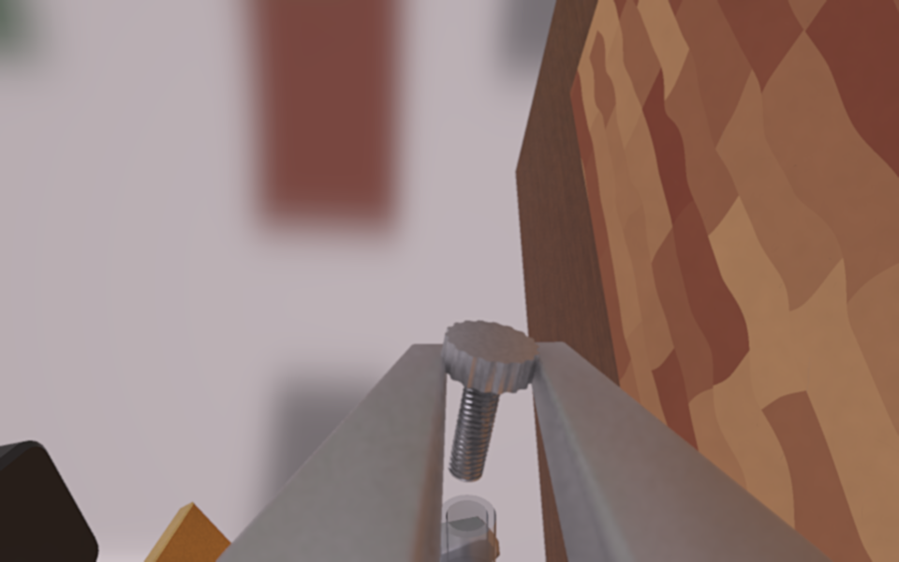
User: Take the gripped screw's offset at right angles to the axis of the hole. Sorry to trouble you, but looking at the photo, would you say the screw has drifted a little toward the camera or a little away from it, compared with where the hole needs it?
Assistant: away
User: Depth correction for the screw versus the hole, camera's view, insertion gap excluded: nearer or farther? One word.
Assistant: nearer
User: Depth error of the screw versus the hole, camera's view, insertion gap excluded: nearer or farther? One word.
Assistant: farther
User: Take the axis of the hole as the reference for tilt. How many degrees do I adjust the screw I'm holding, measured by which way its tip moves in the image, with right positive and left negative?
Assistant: 10°
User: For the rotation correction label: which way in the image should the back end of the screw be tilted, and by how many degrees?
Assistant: Left, 10°
